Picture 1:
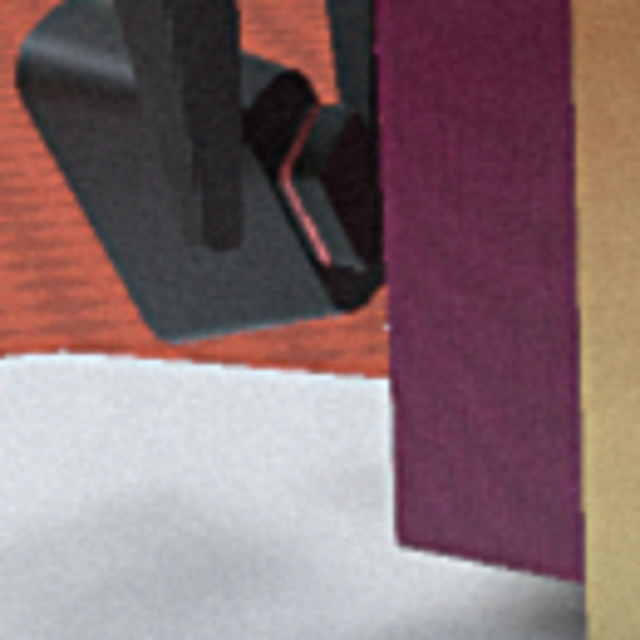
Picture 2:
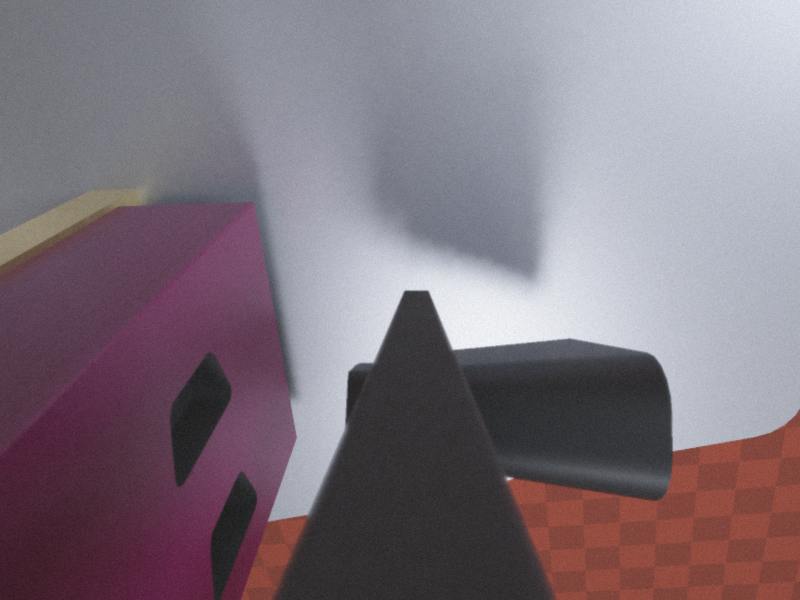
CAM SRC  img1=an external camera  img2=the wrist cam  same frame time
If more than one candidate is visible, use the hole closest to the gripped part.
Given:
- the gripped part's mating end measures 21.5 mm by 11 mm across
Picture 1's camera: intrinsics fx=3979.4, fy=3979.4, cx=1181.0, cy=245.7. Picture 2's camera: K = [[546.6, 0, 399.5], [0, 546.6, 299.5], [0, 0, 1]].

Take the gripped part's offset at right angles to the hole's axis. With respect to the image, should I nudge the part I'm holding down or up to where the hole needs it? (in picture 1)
up
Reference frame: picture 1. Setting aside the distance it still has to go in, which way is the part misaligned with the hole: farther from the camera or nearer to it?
Farther
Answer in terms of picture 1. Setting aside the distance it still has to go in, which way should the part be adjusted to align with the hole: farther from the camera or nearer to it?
Nearer
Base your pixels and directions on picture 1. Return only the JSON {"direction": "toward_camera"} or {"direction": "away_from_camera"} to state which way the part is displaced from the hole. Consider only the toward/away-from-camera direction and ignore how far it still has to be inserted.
{"direction": "away_from_camera"}
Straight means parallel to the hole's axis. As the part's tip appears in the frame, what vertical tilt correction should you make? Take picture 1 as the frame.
Tip tilted down
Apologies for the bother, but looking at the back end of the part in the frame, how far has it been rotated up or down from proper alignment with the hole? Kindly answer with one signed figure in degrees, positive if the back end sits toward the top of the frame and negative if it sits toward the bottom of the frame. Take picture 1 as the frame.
-2°
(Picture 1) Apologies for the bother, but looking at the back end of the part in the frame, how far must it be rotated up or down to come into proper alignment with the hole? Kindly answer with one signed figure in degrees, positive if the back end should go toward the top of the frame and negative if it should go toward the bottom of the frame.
+2°
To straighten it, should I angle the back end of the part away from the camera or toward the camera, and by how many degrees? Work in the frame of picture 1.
Toward the camera, 3 degrees
